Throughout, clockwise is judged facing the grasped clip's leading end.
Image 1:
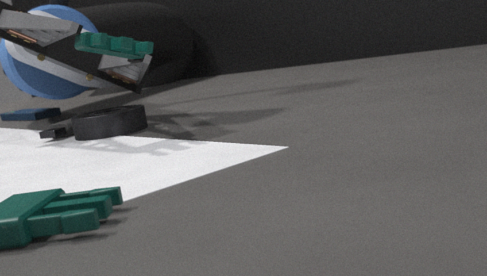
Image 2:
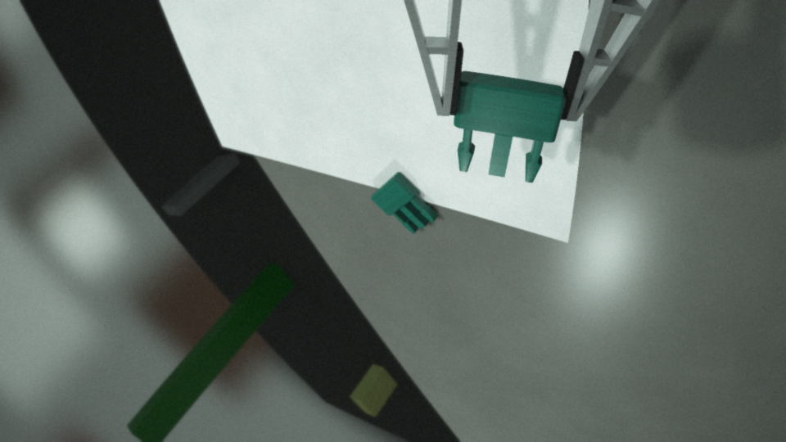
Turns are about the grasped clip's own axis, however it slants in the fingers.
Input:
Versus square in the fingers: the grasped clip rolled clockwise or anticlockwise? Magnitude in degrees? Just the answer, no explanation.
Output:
anticlockwise, 14°
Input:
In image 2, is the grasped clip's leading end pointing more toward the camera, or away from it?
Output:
away
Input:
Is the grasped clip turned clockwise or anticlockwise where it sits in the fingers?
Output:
anticlockwise
